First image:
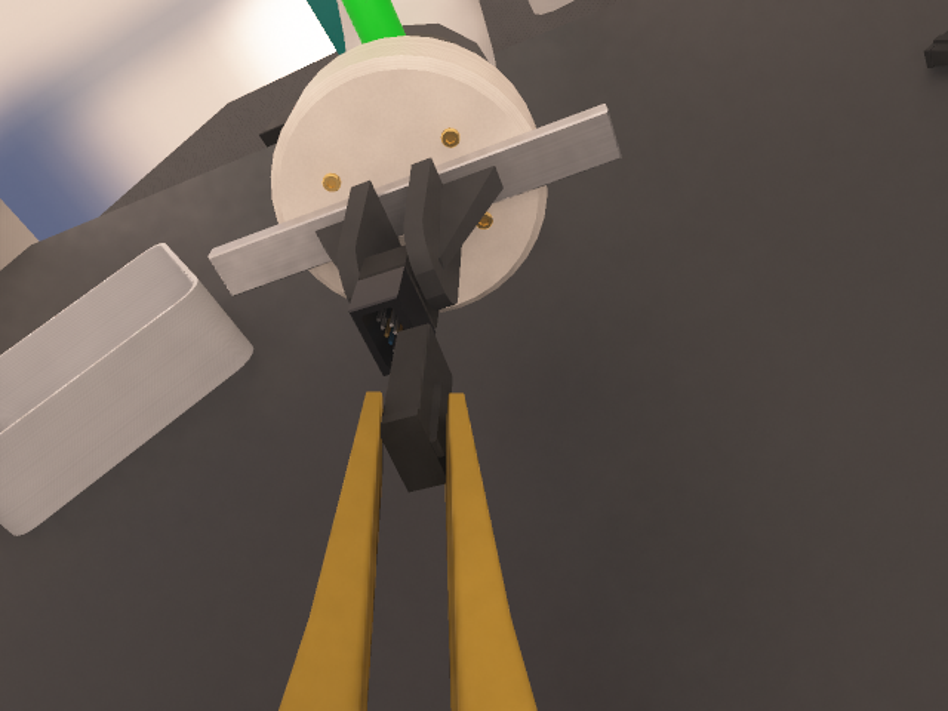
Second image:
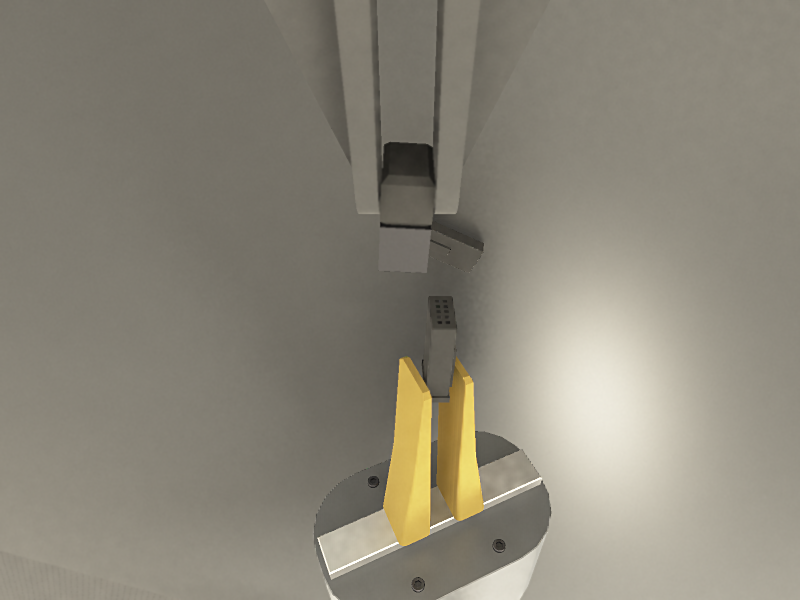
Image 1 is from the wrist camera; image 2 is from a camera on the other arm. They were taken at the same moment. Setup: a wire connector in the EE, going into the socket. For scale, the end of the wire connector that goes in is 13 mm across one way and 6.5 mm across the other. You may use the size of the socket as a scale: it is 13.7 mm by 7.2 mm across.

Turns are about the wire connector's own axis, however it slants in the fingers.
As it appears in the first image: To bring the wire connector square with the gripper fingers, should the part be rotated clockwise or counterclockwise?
clockwise
